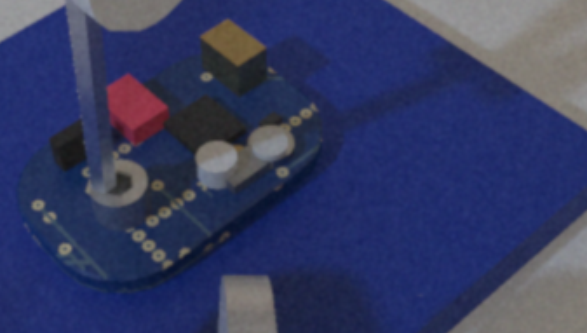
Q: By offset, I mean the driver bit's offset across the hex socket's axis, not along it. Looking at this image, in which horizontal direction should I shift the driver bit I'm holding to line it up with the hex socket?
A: To the right.
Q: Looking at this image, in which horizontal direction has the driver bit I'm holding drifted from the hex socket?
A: To the left.
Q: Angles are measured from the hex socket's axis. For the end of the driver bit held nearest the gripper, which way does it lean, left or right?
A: right
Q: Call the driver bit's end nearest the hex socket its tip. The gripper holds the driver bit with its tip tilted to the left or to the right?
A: The tip is tilted to the left.
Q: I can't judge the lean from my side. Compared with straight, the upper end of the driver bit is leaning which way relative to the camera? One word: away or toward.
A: toward
